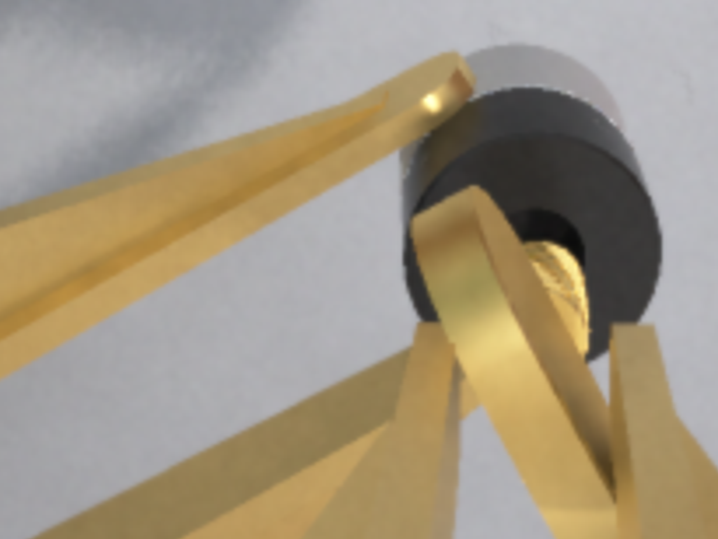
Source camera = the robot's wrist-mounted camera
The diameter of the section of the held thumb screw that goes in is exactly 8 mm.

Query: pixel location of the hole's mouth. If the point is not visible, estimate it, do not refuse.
[533, 257]
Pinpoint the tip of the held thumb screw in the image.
[538, 287]
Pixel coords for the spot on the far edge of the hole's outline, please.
[542, 305]
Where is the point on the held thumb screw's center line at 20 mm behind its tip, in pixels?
[536, 360]
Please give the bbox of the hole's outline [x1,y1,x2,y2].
[482, 209, 584, 305]
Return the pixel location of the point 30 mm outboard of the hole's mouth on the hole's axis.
[568, 444]
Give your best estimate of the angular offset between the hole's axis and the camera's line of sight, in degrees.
26
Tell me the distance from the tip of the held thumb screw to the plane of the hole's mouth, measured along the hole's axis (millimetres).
6.6
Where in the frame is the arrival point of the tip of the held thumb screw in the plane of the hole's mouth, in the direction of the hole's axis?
[531, 252]
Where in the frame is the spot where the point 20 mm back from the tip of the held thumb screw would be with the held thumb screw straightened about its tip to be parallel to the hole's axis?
[561, 412]
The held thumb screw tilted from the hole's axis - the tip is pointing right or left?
right
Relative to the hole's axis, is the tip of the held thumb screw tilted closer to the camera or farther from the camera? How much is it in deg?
12° farther
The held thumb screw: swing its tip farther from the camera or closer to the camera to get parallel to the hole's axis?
closer
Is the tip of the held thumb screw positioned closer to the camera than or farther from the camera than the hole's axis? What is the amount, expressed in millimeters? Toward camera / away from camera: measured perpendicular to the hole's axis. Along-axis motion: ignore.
0.5 mm closer
